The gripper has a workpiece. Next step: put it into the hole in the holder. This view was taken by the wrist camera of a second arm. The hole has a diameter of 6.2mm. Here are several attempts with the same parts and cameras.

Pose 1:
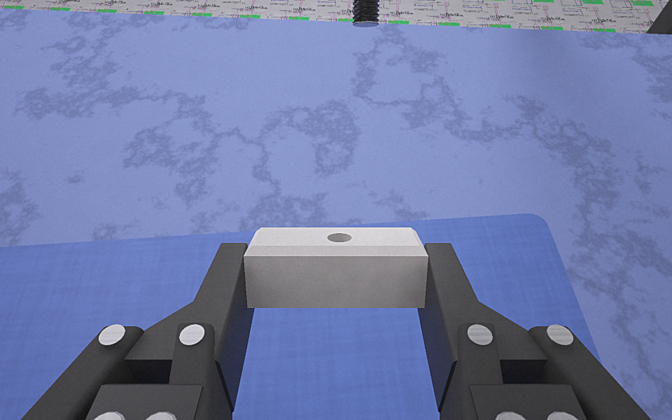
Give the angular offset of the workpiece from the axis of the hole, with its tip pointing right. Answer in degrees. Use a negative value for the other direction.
0

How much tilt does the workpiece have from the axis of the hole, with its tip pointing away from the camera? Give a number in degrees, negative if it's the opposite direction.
-3

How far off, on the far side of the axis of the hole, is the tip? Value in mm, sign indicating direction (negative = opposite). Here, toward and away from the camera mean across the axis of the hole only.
1.2

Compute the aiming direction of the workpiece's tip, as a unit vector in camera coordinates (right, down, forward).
[0.00, 0.96, 0.26]

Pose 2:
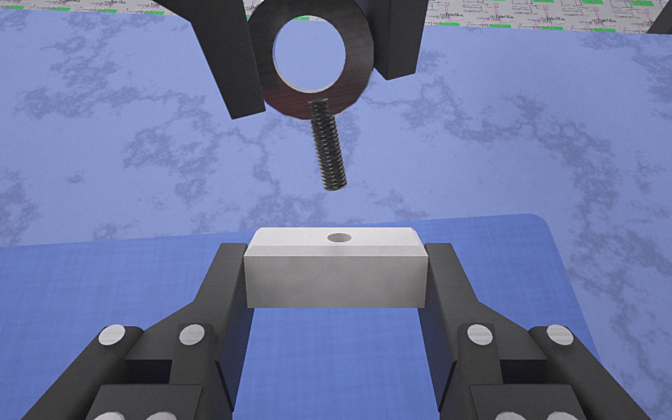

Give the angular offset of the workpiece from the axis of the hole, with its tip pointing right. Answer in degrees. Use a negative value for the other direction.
10

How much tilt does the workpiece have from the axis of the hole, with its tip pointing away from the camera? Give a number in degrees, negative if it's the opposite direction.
9

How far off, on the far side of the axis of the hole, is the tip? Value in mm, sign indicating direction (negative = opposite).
-2.2

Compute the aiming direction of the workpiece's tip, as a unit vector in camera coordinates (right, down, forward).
[0.18, 0.88, 0.45]

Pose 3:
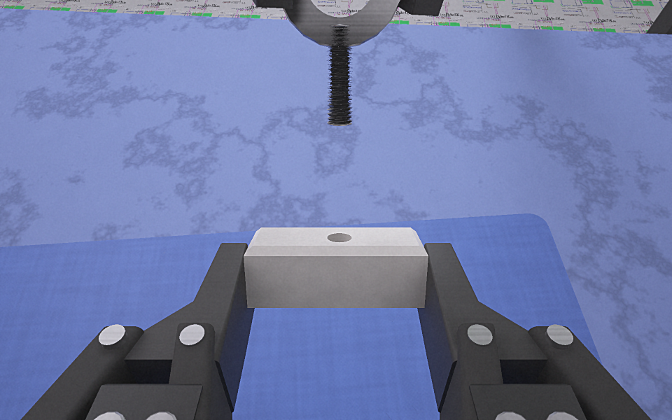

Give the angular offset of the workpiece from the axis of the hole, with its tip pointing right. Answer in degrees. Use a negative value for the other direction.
0

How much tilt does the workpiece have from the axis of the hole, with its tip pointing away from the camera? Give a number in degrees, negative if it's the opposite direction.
0

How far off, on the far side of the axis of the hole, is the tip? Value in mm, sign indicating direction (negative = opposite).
0.0

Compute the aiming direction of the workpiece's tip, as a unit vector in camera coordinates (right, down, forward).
[0.00, 0.95, 0.31]

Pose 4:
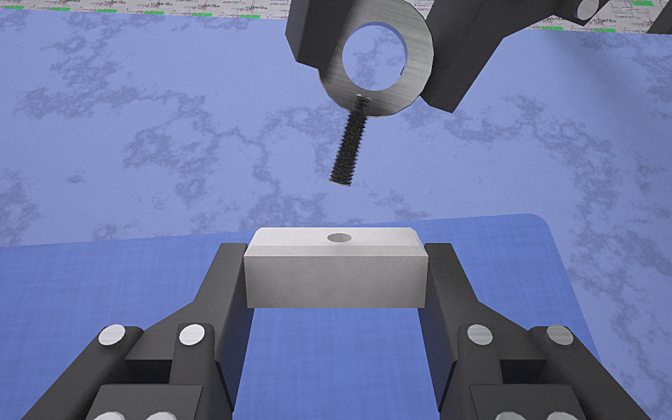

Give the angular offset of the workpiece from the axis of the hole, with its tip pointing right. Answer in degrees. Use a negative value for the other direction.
-15

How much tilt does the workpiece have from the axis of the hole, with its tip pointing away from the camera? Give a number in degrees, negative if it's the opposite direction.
-7

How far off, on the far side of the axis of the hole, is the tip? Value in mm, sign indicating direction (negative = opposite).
0.0

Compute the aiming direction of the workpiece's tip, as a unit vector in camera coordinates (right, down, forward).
[-0.27, 0.94, 0.20]

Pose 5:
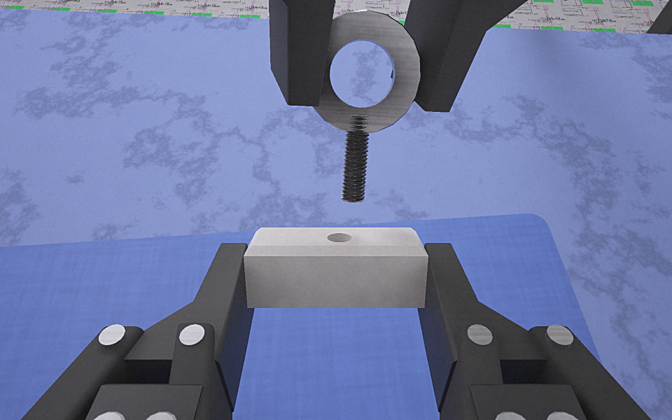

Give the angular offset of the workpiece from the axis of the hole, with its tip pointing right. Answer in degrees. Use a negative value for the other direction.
-3

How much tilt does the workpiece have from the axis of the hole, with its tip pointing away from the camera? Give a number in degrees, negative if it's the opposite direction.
-1

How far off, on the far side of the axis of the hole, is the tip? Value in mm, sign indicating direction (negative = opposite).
2.0

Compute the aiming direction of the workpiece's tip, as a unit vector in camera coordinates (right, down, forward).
[-0.06, 0.96, 0.29]
